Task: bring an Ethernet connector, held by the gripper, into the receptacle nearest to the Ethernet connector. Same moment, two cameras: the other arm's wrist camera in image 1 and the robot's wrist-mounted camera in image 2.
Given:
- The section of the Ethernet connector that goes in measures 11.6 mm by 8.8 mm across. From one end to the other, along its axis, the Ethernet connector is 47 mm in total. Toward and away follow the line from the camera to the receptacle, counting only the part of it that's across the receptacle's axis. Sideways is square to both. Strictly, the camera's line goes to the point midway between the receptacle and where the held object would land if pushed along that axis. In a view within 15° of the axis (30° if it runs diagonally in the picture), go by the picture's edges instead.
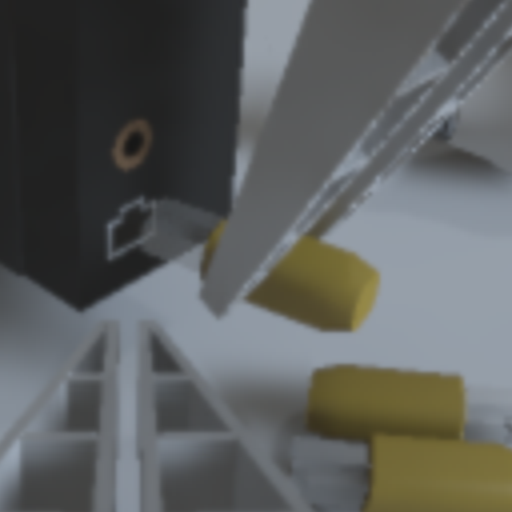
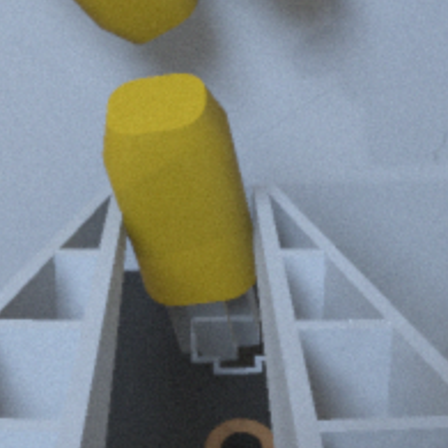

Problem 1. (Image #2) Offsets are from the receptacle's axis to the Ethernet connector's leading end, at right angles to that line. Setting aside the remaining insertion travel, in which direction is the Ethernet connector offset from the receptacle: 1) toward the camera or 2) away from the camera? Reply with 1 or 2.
1

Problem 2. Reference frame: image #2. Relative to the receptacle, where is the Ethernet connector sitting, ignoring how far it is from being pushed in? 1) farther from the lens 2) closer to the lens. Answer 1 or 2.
2

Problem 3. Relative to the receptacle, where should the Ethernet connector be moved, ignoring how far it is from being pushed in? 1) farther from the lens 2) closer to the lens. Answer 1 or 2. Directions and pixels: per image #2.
1

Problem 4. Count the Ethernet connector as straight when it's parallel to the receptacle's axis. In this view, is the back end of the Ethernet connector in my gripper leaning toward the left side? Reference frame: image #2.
Yes

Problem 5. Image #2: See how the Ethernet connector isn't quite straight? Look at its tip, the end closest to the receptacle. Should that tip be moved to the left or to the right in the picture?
Left

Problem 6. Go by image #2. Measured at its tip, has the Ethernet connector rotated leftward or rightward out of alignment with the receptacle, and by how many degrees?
Rightward, 11°

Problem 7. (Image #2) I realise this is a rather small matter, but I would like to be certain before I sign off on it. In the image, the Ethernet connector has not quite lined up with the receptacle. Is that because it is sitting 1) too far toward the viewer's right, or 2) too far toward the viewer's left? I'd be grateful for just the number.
2

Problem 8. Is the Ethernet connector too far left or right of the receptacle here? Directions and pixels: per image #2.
left
